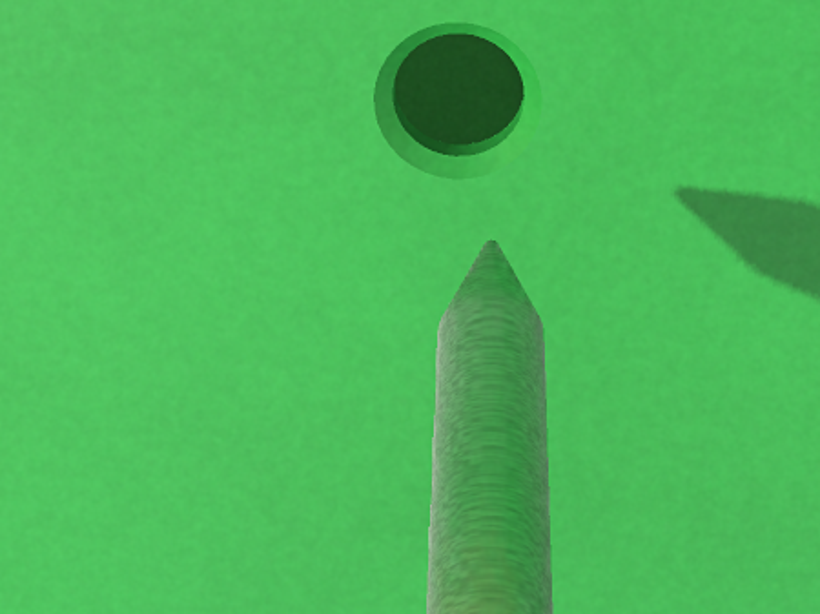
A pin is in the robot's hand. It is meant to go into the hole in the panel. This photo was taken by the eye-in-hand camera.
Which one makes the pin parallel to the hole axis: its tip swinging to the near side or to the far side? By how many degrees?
Far side, 8 degrees
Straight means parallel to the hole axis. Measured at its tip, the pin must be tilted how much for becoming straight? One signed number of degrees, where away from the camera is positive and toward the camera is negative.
+8°
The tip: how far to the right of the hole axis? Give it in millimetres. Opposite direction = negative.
2.5
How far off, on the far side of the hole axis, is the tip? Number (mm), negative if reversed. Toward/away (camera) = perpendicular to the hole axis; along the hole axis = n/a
2.4
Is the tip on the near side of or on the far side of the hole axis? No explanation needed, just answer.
Far side
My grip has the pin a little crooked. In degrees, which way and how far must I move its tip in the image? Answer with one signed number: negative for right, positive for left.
-2°
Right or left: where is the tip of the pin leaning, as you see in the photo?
left
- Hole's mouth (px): (457, 101)
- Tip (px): (491, 246)
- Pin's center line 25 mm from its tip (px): (489, 571)
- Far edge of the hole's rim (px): (453, 162)
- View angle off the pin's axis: 34 degrees
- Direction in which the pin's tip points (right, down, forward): [0.00, -0.50, 0.86]
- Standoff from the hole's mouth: 14.3 mm
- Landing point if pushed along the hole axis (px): (497, 142)
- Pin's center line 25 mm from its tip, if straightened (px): (476, 500)
